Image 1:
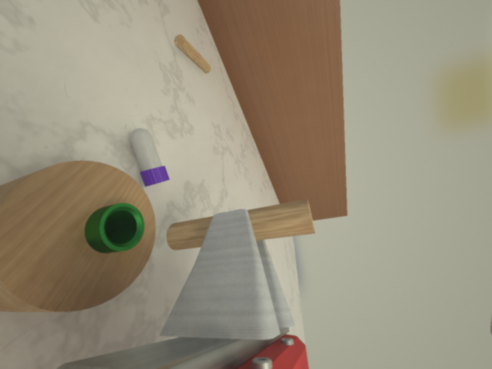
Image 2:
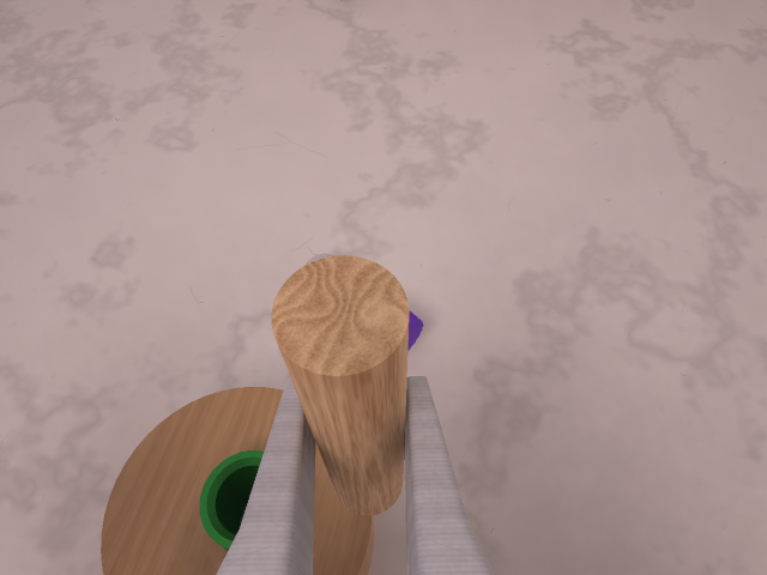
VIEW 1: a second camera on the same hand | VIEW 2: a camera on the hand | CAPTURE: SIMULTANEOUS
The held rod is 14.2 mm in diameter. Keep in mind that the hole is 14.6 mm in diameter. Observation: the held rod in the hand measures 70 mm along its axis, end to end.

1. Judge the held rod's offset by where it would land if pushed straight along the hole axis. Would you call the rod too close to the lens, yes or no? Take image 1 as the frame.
No

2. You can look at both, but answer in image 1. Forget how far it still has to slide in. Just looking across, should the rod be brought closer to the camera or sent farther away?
closer

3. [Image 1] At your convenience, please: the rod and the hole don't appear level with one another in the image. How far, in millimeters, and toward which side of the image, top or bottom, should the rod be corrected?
Toward the top, 9 mm

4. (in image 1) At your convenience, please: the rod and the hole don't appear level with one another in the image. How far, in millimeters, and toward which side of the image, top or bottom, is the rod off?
Toward the bottom, 9 mm

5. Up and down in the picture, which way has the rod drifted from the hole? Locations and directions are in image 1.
Down
